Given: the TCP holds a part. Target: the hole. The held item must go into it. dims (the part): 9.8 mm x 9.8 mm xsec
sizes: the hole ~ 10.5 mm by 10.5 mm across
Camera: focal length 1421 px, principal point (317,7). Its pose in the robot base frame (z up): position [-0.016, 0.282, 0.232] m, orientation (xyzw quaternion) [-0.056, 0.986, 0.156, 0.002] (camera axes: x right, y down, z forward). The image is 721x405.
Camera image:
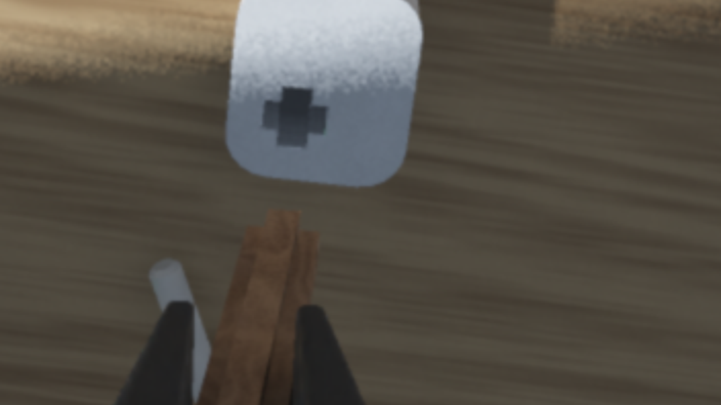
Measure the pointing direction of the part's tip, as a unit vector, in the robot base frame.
[-0.06, -0.03, -1.00]
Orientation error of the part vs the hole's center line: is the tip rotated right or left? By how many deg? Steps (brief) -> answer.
Tip at (283,242)
30 mm back along its center line: (253,369)
If it were straight, that would be at (271,365)
The difference has a component of 17.2 px left
At about 8.74 px/mm, that's 17.2 / 8.74 = 2.0 mm
Its back end leans asin(2.0 / 30) = 4° that way, so its tip points right
Final answer: 4° right
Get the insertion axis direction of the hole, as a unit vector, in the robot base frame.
[0.00, 0.00, -1.00]
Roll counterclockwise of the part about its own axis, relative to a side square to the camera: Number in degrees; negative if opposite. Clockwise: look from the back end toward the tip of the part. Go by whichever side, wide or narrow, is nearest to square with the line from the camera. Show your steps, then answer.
Across its tip, its midline runs from (246,239) to (319,246)
Square to the camera, that would run from (247,234) to (318,251)
So it's rolled about 9° counterclockwise
Final answer: 9
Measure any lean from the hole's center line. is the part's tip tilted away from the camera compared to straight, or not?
no
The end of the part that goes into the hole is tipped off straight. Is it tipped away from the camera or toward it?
toward
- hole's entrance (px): (294,118)
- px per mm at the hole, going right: 6.1
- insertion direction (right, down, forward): [0.02, -0.31, 0.95]
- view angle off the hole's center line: 23°
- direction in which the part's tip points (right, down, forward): [0.09, -0.33, 0.94]
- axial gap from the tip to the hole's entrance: 44.2 mm
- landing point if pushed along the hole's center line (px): (295,117)
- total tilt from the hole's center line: 4°
